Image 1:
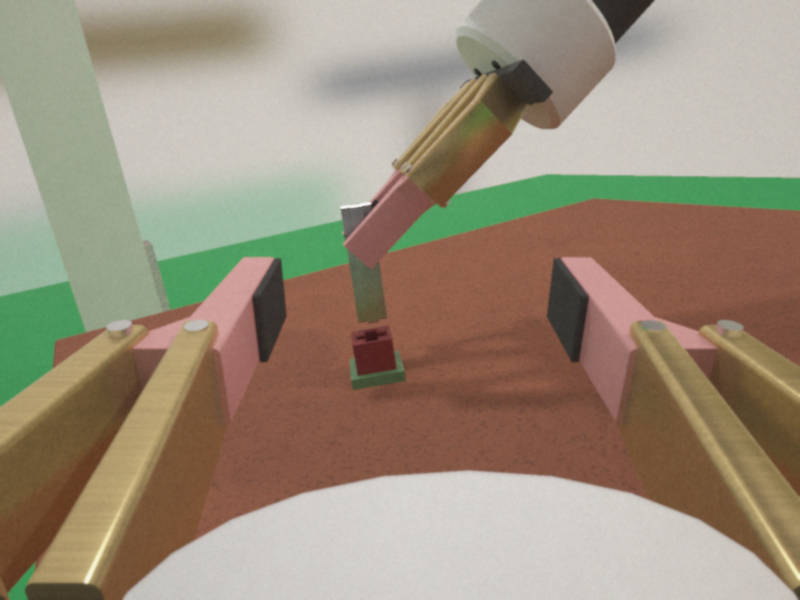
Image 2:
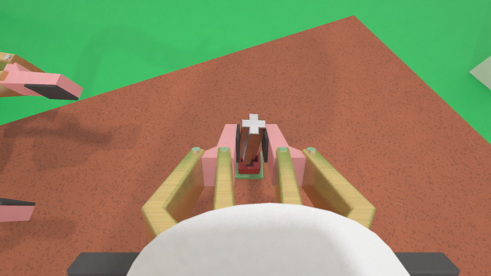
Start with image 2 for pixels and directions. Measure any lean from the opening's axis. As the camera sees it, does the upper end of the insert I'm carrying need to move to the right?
No
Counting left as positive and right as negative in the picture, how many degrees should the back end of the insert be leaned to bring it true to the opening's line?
5°
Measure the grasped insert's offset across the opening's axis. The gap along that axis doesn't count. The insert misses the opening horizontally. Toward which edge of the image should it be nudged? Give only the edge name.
right
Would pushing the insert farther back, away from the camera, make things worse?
No
